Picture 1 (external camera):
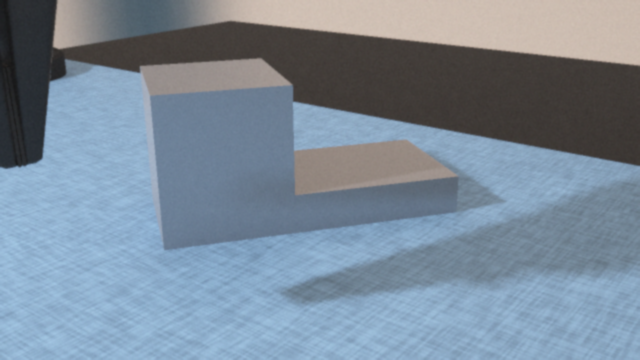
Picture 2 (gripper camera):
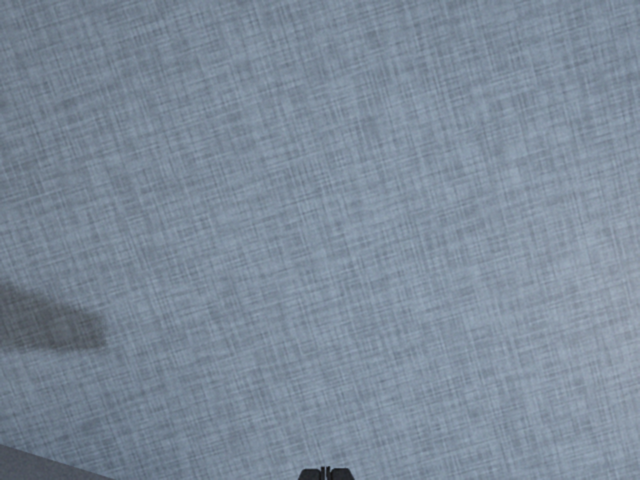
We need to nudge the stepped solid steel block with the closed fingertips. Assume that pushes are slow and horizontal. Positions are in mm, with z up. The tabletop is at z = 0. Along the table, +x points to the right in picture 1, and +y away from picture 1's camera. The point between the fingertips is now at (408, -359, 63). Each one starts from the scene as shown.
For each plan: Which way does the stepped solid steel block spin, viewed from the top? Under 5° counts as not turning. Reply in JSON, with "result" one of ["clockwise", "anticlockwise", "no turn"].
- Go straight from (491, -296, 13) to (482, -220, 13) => {"result": "anticlockwise"}
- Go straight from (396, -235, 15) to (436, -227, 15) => {"result": "clockwise"}
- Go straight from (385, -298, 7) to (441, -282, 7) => {"result": "anticlockwise"}
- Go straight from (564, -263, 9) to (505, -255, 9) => {"result": "anticlockwise"}
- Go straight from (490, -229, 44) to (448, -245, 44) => {"result": "anticlockwise"}
